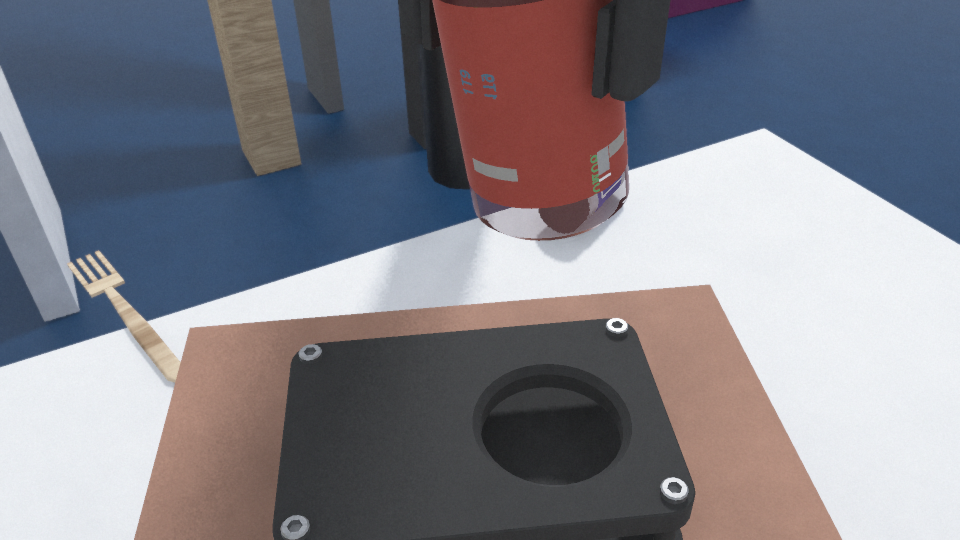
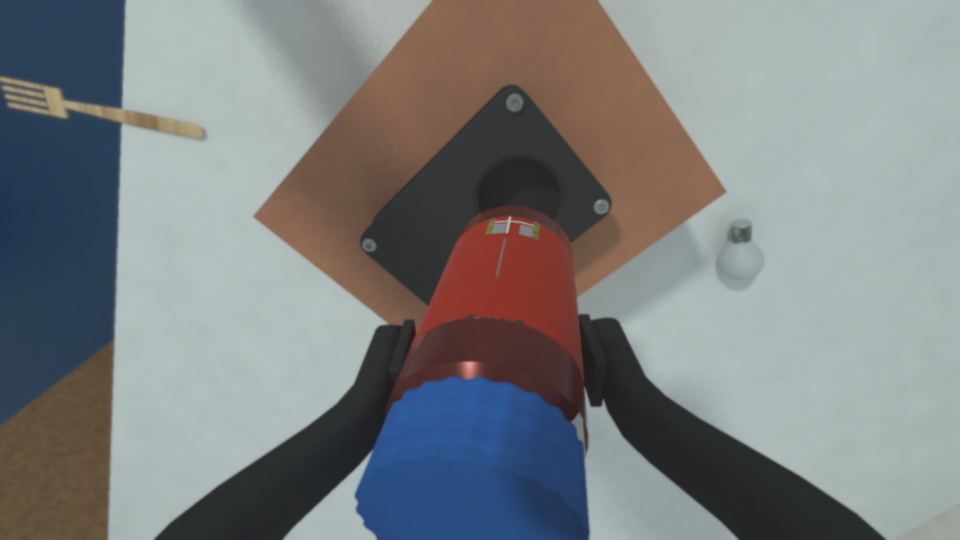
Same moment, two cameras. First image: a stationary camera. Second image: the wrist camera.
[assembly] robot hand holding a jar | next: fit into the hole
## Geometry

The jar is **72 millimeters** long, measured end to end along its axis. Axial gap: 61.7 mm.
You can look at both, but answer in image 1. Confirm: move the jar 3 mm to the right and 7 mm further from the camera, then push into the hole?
No. That move goes the wrong way. Tilt the jar's back end 8.3° to the right, pivoting on its leading end. Shift the jar 3 mm to the right and 7 mm nearer to the camera. Then push it straight in.
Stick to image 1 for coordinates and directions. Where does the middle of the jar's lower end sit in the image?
(551, 200)
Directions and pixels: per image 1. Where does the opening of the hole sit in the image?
(551, 420)
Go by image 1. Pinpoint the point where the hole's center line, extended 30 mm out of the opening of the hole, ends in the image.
(556, 333)
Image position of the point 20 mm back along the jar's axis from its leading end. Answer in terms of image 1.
(540, 115)
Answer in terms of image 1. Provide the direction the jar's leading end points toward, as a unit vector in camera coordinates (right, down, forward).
[0.16, 0.79, 0.59]
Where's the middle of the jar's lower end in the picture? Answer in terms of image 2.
(513, 257)
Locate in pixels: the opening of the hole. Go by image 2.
(519, 202)
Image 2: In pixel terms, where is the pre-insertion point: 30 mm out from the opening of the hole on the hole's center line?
(524, 229)
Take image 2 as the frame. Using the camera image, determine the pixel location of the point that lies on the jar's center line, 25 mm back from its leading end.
(504, 311)
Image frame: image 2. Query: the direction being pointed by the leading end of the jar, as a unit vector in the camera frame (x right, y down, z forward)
[0.15, -0.52, 0.84]
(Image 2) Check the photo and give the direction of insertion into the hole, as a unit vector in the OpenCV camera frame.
[0.02, -0.47, 0.88]
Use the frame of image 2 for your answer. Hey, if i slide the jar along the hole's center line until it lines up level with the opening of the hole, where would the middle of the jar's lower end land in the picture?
(505, 191)
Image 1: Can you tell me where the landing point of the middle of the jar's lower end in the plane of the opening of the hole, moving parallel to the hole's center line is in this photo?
(542, 399)
